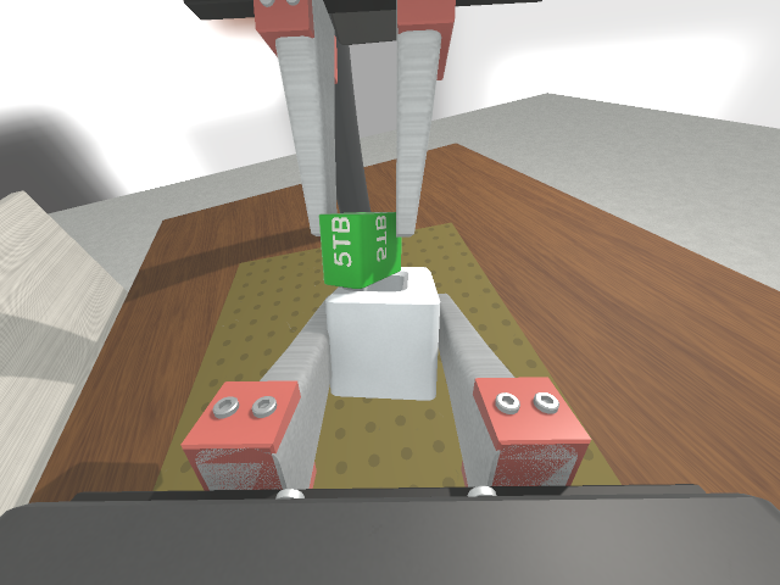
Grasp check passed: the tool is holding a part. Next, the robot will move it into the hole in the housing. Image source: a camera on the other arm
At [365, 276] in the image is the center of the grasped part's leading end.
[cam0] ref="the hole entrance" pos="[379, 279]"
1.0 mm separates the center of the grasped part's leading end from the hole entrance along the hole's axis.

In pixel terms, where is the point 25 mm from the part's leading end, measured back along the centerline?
[363, 215]

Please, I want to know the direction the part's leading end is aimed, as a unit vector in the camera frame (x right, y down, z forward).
[0.01, 0.96, 0.29]

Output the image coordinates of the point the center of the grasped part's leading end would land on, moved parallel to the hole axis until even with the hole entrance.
[365, 278]

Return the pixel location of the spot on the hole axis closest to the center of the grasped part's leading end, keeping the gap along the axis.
[379, 276]

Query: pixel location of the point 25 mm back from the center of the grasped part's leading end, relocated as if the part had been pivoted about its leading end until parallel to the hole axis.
[364, 215]

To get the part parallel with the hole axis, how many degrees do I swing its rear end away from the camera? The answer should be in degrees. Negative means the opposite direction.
3

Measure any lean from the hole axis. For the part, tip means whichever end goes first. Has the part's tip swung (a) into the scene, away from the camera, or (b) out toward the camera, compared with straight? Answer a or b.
a

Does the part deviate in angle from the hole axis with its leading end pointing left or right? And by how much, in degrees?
Right, 1°

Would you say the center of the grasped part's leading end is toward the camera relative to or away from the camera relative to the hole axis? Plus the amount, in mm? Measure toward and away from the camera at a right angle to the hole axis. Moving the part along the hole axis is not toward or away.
Can't tell exactly from this view: probably between 4.0 mm toward and 7.0 mm away. I'd look again from closer, or from another side.

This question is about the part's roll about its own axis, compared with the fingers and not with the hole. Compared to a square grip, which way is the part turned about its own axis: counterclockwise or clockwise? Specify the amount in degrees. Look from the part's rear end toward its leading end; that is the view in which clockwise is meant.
Clockwise, 23°

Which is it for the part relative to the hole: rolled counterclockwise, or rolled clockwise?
Clockwise

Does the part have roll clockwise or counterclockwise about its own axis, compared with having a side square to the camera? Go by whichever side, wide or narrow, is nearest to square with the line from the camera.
Clockwise
